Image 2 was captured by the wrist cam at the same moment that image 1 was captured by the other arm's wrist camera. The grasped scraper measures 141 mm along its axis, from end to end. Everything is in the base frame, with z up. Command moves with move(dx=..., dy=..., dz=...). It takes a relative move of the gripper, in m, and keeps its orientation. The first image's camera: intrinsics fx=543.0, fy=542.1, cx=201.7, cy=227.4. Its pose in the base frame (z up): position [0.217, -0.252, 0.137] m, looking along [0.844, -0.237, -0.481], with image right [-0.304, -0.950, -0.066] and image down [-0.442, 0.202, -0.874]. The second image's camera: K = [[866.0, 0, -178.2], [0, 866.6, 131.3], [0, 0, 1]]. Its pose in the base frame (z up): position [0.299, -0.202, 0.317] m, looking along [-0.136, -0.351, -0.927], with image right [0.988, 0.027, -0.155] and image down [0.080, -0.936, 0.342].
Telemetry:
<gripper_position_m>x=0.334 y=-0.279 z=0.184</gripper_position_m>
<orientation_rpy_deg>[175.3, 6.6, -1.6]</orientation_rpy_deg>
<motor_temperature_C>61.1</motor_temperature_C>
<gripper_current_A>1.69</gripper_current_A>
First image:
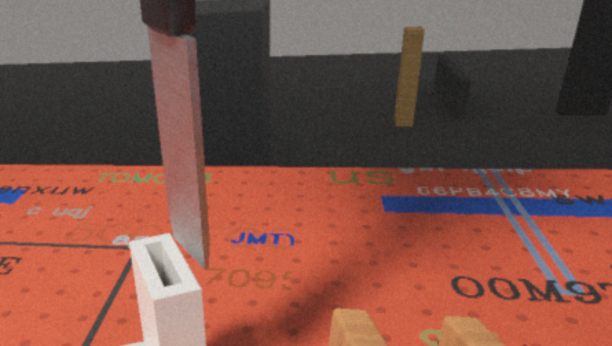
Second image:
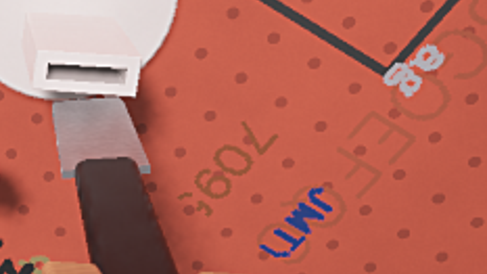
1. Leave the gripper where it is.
move(dx=0.000, dy=0.000, dz=0.000)
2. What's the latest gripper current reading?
1.69 A
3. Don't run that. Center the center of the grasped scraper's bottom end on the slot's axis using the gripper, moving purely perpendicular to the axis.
move(dx=-0.001, dy=0.008, dz=0.000)
